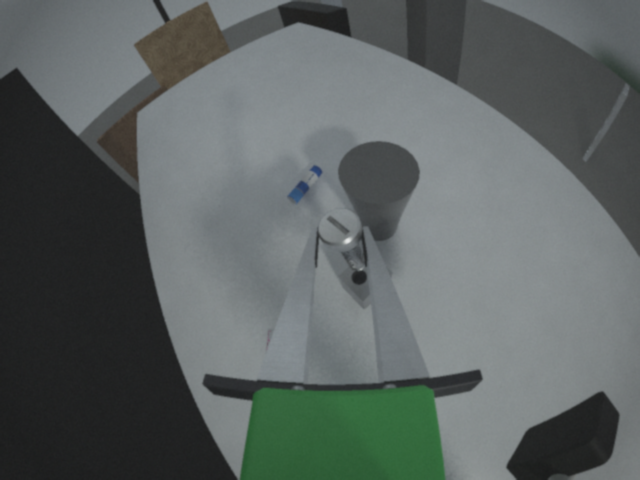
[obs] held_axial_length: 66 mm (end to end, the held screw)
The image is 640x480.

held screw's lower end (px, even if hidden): [357, 263]
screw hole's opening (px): [359, 277]
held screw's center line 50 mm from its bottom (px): [343, 236]
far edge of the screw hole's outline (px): [358, 269]
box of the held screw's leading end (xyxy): [349, 255, 365, 270]
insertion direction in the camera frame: [0.20, 0.45, 0.87]
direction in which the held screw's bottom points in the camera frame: [0.33, 0.49, 0.81]
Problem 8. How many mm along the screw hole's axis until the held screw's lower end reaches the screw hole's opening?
Unclear from this far: about 17 to 46 mm. A closer look would help.
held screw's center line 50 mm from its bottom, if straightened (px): [353, 239]
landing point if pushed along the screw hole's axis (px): [359, 276]
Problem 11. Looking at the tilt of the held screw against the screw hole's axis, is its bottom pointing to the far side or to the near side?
near side
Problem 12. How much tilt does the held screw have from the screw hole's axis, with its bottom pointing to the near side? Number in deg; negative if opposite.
5
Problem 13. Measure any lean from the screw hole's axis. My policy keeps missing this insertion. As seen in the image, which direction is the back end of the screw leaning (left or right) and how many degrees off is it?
Left, 7 degrees
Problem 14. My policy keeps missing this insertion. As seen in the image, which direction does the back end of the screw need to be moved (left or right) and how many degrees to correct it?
Right, 7 degrees
